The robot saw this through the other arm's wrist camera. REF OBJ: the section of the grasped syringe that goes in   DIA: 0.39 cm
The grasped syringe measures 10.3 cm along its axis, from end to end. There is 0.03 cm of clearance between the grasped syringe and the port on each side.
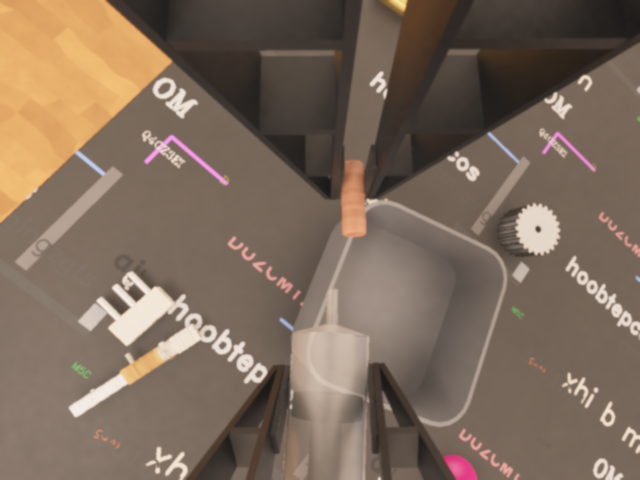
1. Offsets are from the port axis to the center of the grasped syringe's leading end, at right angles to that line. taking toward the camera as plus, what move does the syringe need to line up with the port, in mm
+2 mm

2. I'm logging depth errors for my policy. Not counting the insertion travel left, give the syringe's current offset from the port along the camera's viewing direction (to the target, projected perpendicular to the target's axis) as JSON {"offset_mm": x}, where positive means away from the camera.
{"offset_mm": 2}

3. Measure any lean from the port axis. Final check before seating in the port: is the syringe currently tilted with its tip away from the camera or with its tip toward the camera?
It is tilted with its tip 4° away from the camera.

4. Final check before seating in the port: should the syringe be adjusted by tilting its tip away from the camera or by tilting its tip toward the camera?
It should be adjusted by tilting its tip 4° toward the camera.
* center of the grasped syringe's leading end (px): [333, 289]
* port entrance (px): [354, 234]
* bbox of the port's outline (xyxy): [347, 233, 361, 236]
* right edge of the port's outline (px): [361, 234]
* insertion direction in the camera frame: [-0.01, -0.98, 0.18]
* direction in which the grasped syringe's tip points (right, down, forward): [0.06, -0.97, 0.24]
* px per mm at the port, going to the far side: 0.7
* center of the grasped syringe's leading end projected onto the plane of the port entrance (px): [332, 236]
